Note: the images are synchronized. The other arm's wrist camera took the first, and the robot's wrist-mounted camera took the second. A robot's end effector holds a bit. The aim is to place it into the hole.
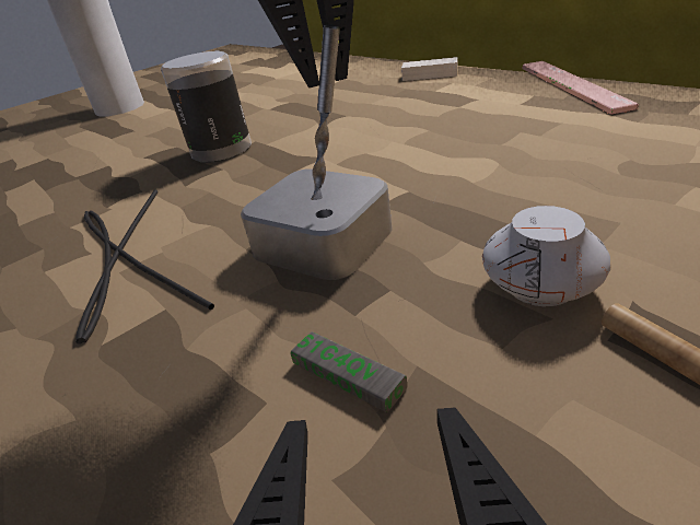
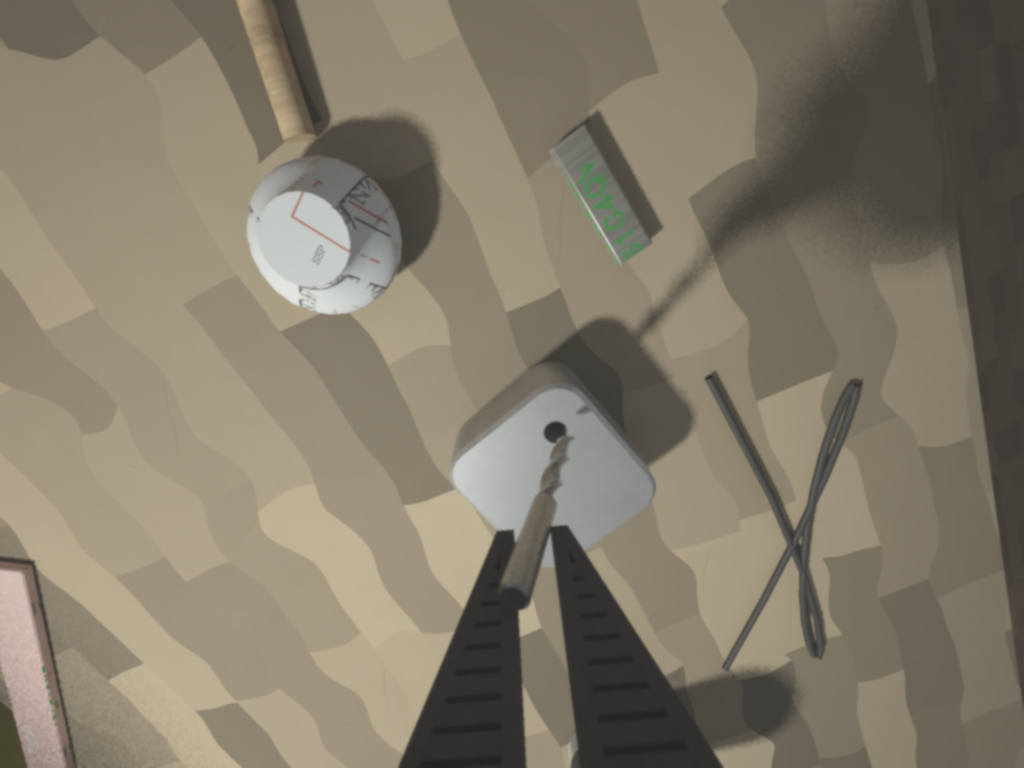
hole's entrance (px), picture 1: (324, 213)
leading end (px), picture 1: (316, 198)
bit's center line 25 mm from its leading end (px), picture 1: (321, 148)
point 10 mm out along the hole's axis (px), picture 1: (320, 195)
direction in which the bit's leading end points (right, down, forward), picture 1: [-0.12, 0.83, 0.54]
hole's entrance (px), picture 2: (555, 432)
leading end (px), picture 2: (566, 439)
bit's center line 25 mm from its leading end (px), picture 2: (555, 473)
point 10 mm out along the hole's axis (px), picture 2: (558, 444)
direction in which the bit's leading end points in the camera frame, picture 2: [0.24, -0.28, 0.93]
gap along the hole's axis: 10.2 mm
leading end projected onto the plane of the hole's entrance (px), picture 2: (562, 427)
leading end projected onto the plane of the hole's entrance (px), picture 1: (320, 216)
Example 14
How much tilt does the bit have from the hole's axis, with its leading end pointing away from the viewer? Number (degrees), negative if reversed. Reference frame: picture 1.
0
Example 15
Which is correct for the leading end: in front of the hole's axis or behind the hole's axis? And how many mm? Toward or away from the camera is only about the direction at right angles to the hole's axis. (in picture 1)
in front, 2.4 mm
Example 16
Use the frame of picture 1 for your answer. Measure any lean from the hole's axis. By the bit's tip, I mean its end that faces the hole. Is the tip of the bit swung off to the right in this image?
No.
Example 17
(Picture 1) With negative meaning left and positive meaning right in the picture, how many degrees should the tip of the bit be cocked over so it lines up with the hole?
15°
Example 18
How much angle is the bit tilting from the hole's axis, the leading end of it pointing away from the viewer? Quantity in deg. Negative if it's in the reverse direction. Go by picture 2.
6
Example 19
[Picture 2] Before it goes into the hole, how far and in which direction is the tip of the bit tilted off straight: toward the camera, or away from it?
6° away from the camera
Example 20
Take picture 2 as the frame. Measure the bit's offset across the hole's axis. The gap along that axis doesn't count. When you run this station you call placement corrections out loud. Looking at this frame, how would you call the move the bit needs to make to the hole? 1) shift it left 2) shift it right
1
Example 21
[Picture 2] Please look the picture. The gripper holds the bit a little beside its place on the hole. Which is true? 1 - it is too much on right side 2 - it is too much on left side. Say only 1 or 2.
1
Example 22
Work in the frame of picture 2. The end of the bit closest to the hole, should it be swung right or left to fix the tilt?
It should be swung left.
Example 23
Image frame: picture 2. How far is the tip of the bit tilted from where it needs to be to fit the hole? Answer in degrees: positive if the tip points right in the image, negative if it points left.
+14°
